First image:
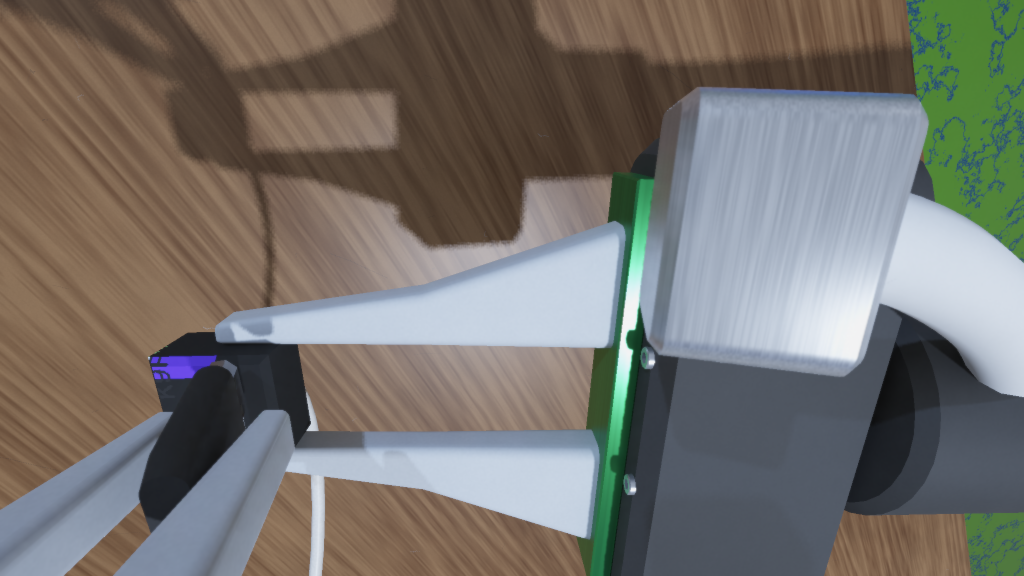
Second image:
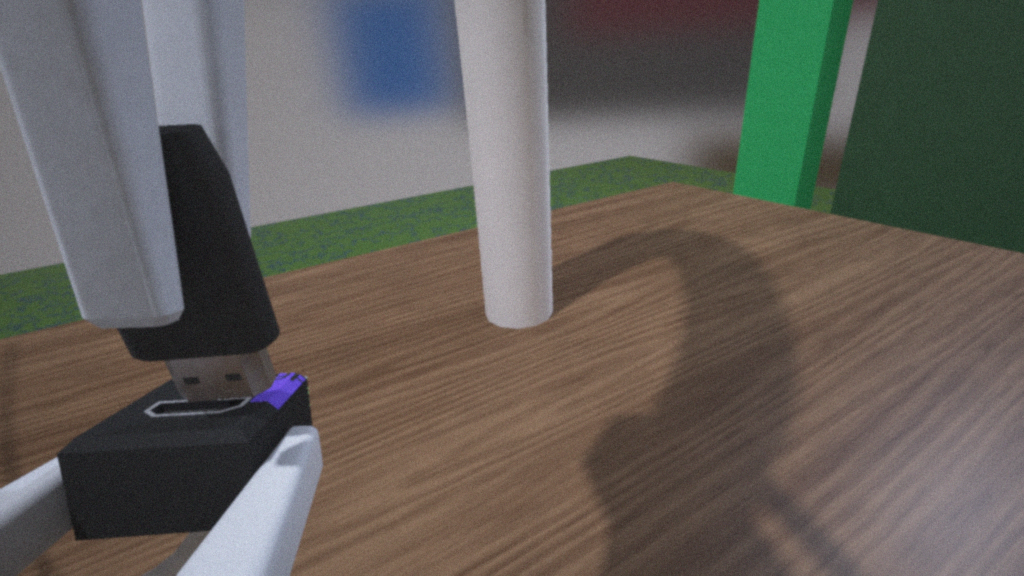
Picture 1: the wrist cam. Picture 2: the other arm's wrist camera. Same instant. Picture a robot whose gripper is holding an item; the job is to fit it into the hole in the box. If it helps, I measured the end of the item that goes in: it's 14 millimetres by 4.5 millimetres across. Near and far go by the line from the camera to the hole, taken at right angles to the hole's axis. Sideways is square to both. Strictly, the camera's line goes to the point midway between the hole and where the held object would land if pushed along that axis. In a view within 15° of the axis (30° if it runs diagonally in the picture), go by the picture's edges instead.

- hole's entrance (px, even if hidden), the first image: (227, 410)
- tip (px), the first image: (230, 388)
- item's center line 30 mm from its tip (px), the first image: (194, 481)
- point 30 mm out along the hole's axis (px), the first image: (131, 504)
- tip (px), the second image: (227, 390)
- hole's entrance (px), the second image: (196, 406)
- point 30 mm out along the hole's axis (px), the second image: (168, 228)
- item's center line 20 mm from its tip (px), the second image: (182, 280)
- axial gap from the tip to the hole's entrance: 4.3 mm
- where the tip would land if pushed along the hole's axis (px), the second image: (231, 415)
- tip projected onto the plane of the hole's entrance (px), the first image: (240, 379)
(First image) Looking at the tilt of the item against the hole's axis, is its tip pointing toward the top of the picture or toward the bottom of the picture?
up
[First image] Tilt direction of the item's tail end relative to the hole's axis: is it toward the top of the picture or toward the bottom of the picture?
down
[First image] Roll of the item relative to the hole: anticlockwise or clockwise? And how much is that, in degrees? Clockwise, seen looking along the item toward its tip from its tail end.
0°
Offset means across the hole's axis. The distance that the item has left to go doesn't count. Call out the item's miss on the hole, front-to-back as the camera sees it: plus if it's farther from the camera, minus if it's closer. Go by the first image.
-8.5 mm
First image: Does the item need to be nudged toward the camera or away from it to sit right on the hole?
Away from it
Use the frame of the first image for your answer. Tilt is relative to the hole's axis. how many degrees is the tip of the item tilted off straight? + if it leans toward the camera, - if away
-13°
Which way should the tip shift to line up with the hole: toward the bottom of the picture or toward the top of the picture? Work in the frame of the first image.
down
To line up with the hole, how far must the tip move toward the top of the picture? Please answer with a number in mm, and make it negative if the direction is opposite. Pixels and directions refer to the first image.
-2.9
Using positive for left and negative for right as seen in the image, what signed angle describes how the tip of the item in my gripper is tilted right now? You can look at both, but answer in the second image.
-11°
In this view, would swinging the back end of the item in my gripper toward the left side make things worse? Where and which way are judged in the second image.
Yes
